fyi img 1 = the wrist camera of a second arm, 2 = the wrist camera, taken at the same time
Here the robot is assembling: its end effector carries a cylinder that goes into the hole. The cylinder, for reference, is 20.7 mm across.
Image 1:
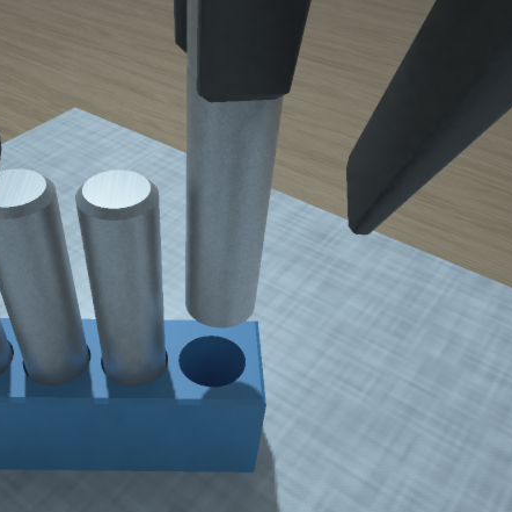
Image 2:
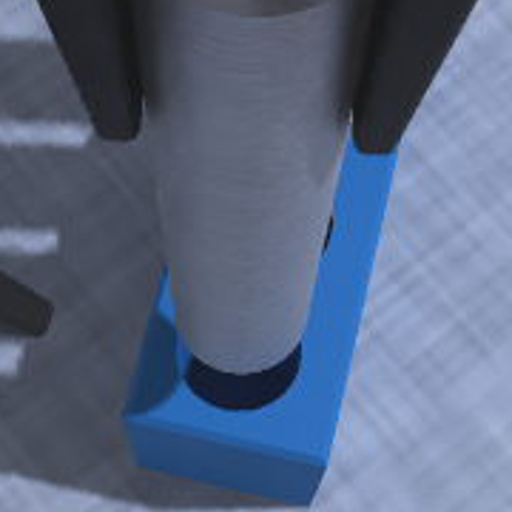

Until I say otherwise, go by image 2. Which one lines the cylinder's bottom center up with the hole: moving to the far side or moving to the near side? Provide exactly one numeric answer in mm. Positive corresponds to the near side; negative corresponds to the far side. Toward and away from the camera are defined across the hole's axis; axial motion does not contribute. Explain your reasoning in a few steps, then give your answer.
Image 2: bottom at (240, 313), hole at (239, 350)
Image 1: bottom at (219, 307), hole at (212, 360)
Let g be the gap along the axis, d the offset away from image 2's camera, and s the offset to the right in image 2
s ≈ 0.0 mm
In image 2 it looks 5.8 mm out along the axis: 0.3 g + 0.95 d = 5.8
In image 1 it looks 15.9 mm out along the axis: 0.65 g - 0.19 d + 0.74 s = 15.9
Solving: g = 24.0 mm, d = -1.5 mm
Answer: -1.5
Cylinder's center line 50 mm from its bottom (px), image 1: (230, 153)
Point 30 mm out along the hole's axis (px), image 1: (215, 293)
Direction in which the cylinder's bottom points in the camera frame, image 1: [-0.01, 0.66, 0.75]
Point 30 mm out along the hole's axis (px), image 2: (241, 292)
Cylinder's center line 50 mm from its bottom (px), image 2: (246, 171)
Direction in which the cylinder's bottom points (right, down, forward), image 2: [-0.05, 0.25, 0.97]
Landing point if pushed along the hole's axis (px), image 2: (238, 358)
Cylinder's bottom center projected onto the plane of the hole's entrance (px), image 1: (216, 359)
